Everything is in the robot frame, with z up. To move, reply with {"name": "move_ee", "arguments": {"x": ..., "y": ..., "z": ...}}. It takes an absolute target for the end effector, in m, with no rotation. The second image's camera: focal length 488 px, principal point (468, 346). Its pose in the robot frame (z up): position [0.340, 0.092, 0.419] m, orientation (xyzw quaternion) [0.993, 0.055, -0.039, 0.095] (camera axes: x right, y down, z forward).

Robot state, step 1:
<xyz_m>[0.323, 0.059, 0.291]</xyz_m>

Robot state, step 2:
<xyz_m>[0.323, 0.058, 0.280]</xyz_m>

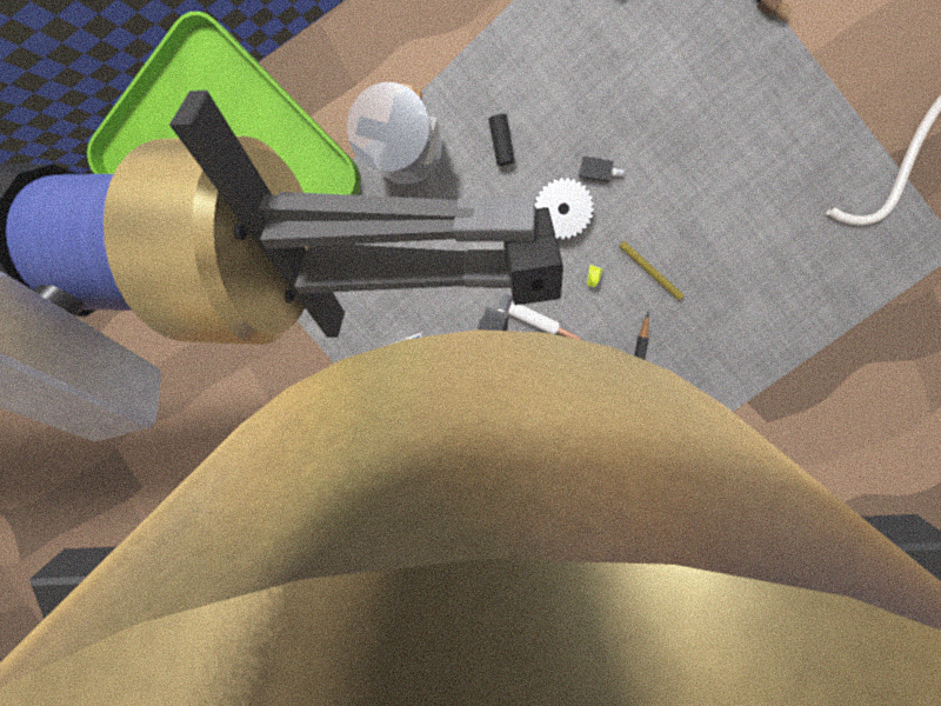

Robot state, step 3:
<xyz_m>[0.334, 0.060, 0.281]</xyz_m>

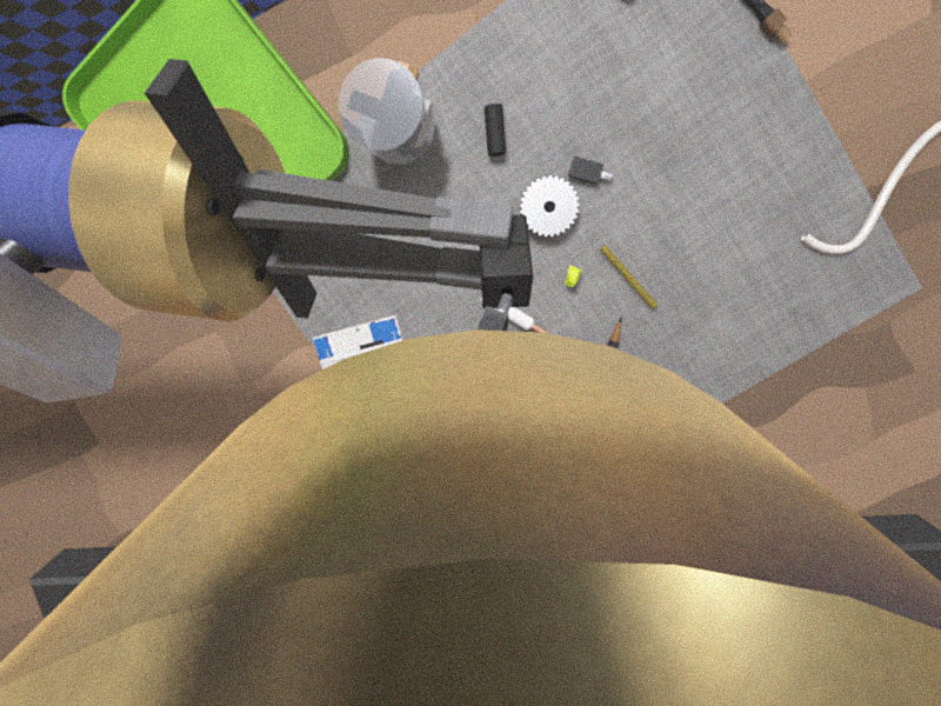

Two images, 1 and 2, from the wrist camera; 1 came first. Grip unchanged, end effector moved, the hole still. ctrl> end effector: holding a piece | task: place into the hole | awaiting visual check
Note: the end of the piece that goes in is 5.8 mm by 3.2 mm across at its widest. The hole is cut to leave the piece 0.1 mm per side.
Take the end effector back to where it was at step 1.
{"name": "move_ee", "arguments": {"x": 0.323, "y": 0.059, "z": 0.291}}
